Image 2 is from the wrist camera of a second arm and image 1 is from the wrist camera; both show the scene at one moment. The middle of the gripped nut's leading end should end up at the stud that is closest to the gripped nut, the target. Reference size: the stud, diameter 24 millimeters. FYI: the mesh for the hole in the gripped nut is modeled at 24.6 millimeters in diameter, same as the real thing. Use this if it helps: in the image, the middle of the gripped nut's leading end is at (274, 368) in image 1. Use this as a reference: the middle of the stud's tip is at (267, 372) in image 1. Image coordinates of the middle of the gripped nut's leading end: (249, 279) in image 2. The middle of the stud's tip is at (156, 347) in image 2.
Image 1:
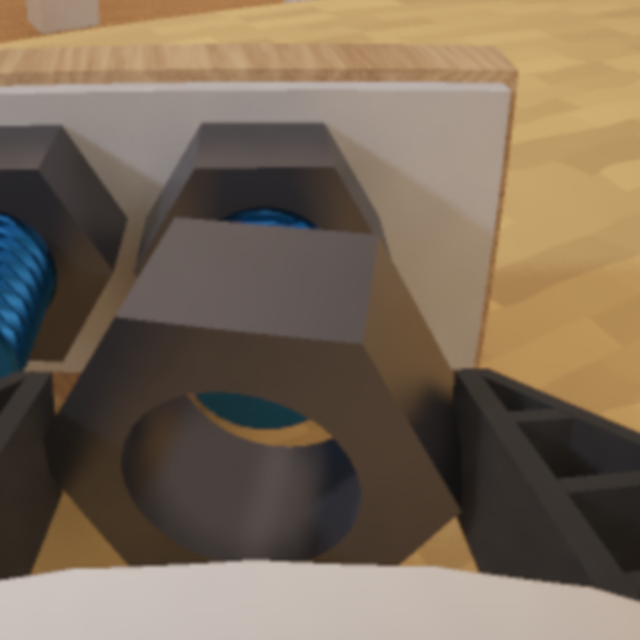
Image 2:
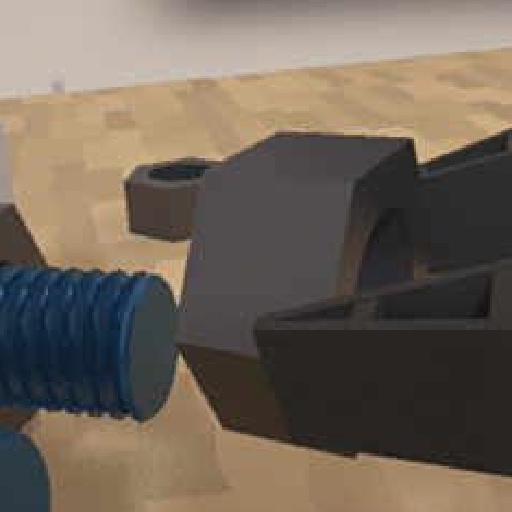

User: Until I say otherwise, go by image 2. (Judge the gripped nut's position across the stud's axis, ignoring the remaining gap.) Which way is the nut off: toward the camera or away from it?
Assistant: Toward the camera, 4.8 mm.
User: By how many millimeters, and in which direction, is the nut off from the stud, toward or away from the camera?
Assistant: 4.8 mm toward the camera
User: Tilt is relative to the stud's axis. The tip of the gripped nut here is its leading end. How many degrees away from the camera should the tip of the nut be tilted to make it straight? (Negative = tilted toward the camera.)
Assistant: -10°
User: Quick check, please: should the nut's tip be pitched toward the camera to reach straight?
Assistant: Yes
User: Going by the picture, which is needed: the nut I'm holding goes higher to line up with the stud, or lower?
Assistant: lower
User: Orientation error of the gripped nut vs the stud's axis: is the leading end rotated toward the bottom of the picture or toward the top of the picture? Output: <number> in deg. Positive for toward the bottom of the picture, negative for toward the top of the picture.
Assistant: -5
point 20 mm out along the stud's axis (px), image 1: (270, 469)
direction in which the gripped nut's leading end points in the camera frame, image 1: [0.19, -0.41, 0.89]
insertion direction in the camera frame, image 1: [0.00, -0.42, 0.91]
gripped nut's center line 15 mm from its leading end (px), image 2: (346, 292)
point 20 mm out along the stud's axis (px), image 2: (281, 357)
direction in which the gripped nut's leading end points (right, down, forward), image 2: [-0.86, -0.15, 0.48]
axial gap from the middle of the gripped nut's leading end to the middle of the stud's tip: 15.5 mm
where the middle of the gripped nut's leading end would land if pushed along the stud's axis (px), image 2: (150, 273)
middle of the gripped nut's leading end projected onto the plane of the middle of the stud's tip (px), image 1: (271, 299)
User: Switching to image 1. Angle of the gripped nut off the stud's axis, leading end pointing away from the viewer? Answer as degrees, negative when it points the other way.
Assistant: 0
